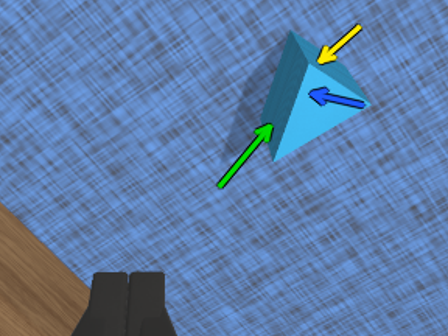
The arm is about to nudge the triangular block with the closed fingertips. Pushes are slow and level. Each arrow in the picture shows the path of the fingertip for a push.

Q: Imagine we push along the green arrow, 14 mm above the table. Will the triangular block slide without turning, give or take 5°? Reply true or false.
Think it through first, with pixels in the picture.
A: The push goes from (220, 185) to (269, 126).
In the picture, it goes mostly up.
The center of mass is at (307, 90). Projected to the push's height, it's at (304, 85).
The push's line passes through the center of mass.
Pushing up, through the center of mass, slides it with almost no turn.
Answer: true
